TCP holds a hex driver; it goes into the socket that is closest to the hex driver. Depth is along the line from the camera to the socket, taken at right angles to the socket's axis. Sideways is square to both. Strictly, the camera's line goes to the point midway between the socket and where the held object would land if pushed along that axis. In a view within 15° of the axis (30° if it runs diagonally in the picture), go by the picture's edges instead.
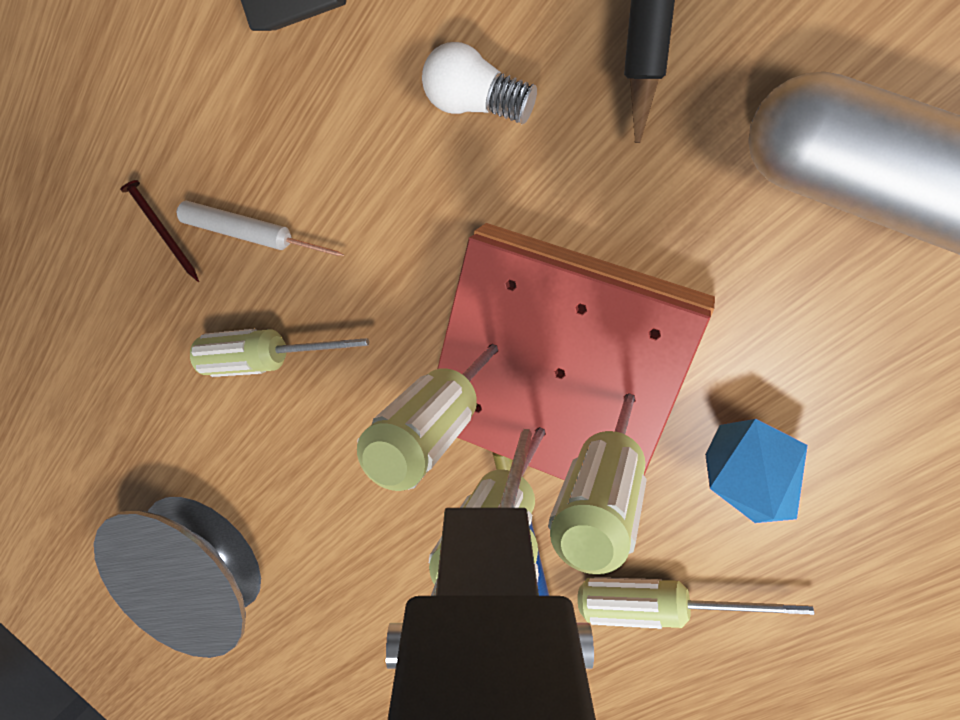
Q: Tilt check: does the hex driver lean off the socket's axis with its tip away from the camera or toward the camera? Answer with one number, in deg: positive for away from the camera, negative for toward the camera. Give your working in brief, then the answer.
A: If it were straight, the hex driver would be seen about 30° from end-on
It's seen about 31° from end-on
Its back end leans 31 - 30 = 1° away from the camera, so its tip points toward the camera
Answer: -1
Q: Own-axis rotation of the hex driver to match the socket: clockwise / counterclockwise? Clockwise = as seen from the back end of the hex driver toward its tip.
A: Clockwise
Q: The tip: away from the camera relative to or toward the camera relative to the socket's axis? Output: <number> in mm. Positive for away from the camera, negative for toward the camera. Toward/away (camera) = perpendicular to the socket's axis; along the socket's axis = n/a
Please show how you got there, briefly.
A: Tip at (526, 433), socket at (559, 373)
Gap along the axis ≈ 43.8 mm
Pushed straight in, it lands at (560, 375)
Its miss has a component of 2.0 px away from the camera
Scale that way ≈ 2.8 px/mm
Offset = 2.0 / 2.8 = 0.7 mm
Answer: 0.7
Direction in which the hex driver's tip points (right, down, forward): [0.20, -0.39, 0.90]
